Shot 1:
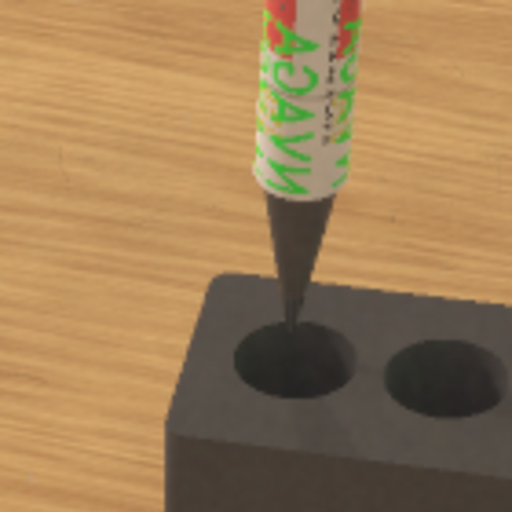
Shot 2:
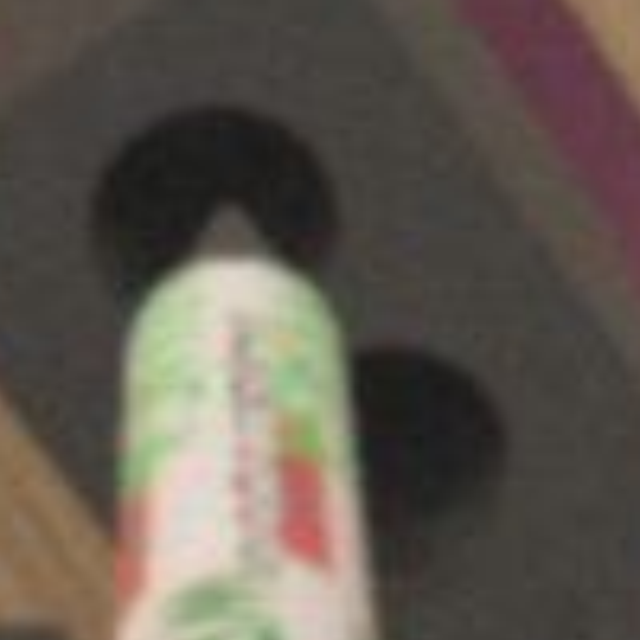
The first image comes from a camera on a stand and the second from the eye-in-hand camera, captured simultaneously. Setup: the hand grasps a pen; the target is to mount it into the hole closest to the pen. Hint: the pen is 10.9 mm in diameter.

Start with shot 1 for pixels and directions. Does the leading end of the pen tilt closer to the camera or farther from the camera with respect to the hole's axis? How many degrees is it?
Farther, 2°

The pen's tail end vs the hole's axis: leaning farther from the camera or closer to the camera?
Closer

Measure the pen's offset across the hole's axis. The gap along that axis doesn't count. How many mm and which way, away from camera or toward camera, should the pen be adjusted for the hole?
1.9 mm toward the camera.

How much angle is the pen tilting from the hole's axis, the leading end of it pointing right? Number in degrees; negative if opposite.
-1
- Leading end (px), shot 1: [290, 329]
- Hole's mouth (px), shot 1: [295, 359]
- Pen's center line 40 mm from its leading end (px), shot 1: [310, 56]
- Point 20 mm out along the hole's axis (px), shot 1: [302, 225]
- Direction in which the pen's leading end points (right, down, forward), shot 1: [0.05, 0.66, 0.75]
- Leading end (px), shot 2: [230, 211]
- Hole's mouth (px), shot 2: [215, 229]
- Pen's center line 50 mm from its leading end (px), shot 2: [242, 575]
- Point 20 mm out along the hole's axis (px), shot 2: [222, 337]
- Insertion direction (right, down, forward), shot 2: [-0.05, -0.37, 0.93]
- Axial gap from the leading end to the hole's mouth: 3.0 mm
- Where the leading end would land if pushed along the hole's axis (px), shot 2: [228, 197]
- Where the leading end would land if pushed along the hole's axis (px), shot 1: [289, 349]
